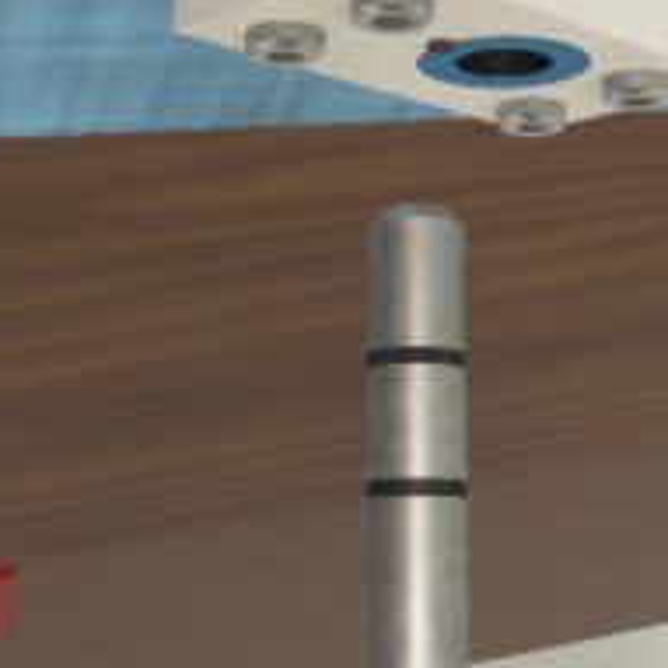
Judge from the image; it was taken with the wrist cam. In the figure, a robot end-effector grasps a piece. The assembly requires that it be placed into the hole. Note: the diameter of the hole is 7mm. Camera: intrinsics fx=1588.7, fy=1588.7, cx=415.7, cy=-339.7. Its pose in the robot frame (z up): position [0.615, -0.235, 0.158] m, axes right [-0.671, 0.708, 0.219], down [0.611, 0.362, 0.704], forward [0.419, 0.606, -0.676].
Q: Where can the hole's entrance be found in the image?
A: (503, 63)
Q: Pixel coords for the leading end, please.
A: (416, 211)
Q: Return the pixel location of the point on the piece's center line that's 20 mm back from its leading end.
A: (416, 544)
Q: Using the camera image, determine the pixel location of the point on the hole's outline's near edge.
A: (504, 47)
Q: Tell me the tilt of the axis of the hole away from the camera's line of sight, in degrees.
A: 73°
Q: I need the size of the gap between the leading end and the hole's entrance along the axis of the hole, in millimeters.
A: 9 mm
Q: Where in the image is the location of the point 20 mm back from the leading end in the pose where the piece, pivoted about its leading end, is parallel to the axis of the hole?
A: (416, 544)
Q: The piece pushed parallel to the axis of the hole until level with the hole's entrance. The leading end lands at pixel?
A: (416, 77)
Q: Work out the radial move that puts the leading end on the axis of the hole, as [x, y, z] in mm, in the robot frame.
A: [-6.4, 1.9, 2.1]
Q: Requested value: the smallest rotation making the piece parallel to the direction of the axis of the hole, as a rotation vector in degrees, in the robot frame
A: [0, 0, 0]
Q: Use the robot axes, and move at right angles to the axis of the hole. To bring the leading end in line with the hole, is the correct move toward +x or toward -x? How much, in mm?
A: -x, 6 mm
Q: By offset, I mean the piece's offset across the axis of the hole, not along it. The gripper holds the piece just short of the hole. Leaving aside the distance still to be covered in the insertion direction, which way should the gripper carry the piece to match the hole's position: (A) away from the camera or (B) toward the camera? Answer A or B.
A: B
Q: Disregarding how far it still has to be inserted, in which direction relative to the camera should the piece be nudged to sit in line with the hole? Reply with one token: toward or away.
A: toward
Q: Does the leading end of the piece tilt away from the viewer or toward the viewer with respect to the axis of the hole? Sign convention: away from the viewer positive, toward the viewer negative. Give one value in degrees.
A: 0
